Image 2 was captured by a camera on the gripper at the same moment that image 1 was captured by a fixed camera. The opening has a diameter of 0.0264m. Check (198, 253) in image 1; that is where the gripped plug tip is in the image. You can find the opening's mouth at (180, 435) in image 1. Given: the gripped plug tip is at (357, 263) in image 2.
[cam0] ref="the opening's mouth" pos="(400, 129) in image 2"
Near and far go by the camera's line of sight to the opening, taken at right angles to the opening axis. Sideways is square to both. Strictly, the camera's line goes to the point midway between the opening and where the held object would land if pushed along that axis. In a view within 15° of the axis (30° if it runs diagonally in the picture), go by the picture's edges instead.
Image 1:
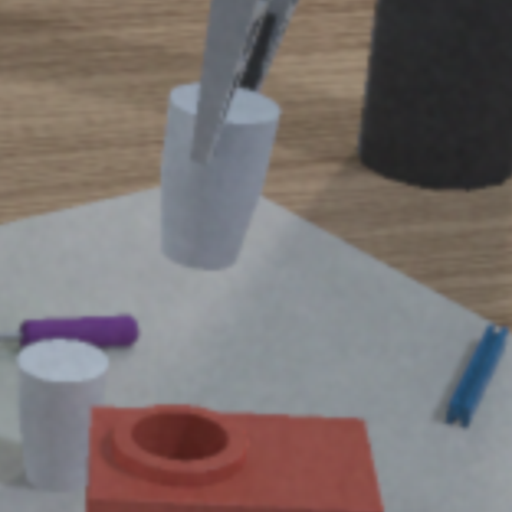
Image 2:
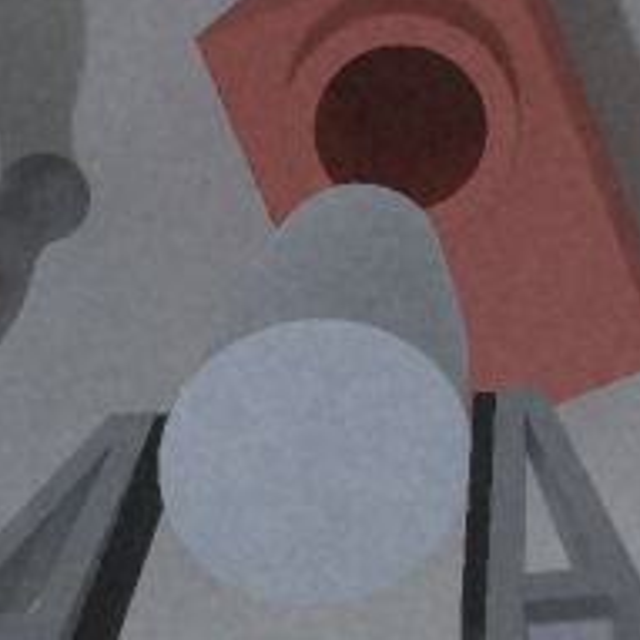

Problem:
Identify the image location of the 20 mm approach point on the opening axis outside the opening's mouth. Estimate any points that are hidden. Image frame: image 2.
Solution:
(386, 168)
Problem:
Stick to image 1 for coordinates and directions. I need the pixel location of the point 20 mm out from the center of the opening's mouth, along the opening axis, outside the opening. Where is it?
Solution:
(185, 370)
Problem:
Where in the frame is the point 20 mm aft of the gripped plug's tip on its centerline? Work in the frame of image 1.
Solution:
(211, 181)
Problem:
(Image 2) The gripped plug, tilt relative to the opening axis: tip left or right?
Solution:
Left
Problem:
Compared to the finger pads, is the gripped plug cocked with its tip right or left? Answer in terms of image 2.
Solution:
Left
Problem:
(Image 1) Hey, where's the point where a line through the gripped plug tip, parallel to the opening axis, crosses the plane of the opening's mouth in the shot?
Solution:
(183, 435)
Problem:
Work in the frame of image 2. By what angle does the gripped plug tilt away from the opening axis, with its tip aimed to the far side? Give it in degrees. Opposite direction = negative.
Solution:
-2.9
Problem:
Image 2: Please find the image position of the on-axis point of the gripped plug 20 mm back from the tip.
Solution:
(340, 348)
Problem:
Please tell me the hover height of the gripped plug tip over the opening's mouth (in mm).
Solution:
54
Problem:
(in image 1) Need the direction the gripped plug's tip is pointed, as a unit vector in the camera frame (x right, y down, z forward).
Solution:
[-0.13, 0.85, 0.50]
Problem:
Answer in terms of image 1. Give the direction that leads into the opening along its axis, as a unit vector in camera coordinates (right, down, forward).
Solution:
[-0.04, 0.85, 0.52]
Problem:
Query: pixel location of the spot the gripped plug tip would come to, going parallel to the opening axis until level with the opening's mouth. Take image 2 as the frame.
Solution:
(403, 133)
